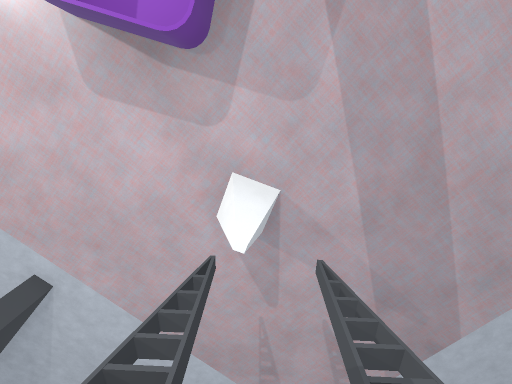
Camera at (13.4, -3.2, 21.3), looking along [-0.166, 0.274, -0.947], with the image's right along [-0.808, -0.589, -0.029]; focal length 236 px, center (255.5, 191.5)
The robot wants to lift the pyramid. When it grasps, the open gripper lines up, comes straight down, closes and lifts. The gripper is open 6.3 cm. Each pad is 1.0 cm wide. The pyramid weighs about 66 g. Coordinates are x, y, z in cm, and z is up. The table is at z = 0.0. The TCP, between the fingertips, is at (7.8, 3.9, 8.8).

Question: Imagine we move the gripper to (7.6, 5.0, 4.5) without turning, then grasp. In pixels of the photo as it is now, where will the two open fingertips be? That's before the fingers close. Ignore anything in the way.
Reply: (220, 241) and (297, 244)

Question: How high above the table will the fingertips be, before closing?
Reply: 4.5 cm

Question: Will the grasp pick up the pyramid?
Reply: No.
